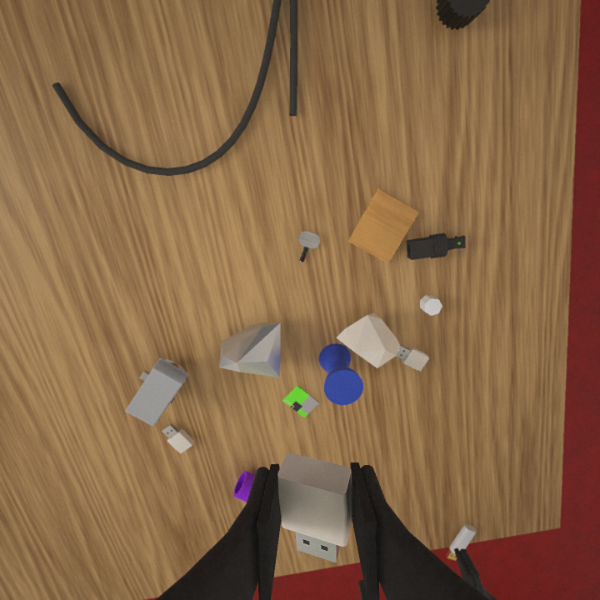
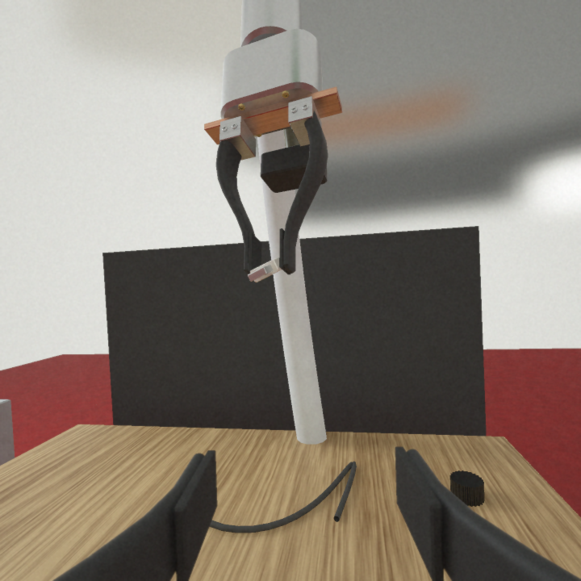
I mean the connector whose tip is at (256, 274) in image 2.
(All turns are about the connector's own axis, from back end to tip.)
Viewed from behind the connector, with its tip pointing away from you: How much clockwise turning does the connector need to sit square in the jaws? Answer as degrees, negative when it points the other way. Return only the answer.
-18
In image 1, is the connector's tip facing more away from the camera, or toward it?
away
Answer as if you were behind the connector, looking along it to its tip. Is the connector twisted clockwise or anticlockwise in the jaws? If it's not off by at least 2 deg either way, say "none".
clockwise
